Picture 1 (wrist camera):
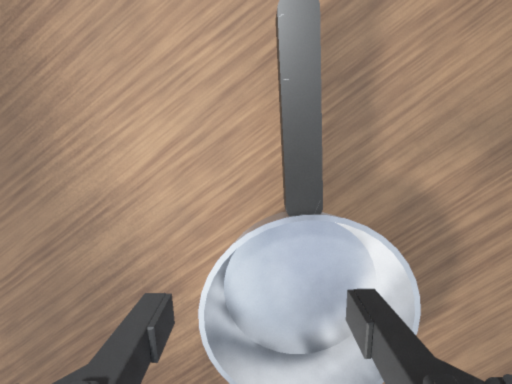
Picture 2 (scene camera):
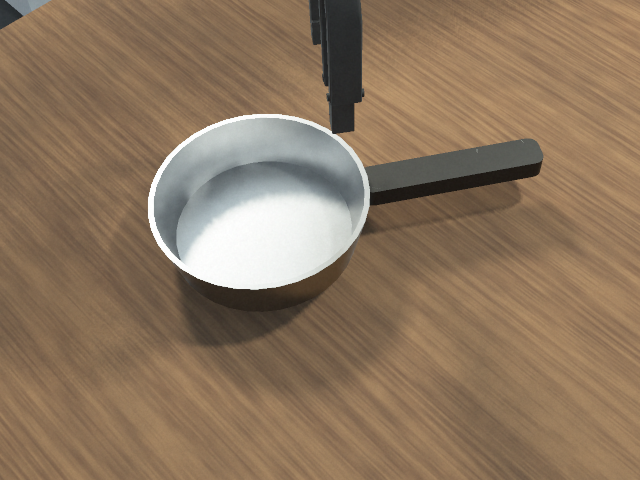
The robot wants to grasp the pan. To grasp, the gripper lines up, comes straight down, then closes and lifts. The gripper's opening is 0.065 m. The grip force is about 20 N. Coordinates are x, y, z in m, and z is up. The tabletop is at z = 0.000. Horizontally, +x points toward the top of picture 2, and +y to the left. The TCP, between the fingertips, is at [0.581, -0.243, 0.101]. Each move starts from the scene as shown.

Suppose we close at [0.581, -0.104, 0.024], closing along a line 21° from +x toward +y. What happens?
A finger hits the pan on the way in.

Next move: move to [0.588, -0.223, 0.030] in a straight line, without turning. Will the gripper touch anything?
No.

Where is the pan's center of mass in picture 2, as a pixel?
[276, 217]
